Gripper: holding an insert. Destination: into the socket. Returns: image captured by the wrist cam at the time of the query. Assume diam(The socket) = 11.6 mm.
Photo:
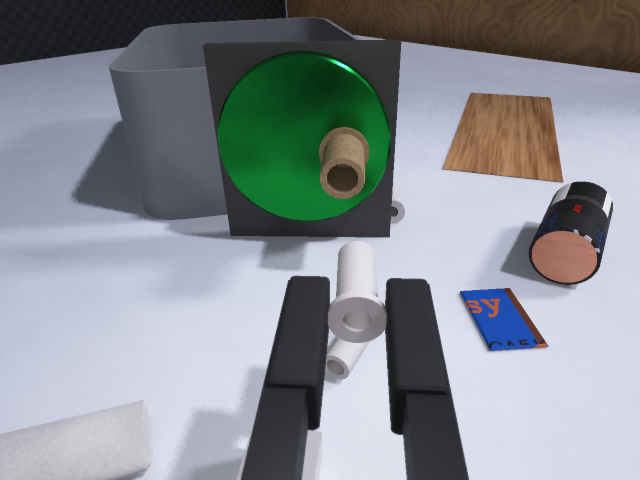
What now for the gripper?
Shift the insert 5.1 mm left and 3.7 mm away from the camera. Then guide it straight in.
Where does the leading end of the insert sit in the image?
(356, 256)
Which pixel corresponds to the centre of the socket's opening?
(342, 178)
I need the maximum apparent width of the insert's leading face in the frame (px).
37
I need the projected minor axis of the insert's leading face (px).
31
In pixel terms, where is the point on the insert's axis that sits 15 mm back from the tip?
(356, 290)
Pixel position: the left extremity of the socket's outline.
(326, 178)
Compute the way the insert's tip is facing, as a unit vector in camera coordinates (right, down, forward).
[0.06, -0.53, 0.85]
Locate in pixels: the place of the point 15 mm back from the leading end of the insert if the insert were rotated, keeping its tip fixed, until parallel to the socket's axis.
(356, 291)
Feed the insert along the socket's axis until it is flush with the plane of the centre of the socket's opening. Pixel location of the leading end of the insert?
(356, 169)
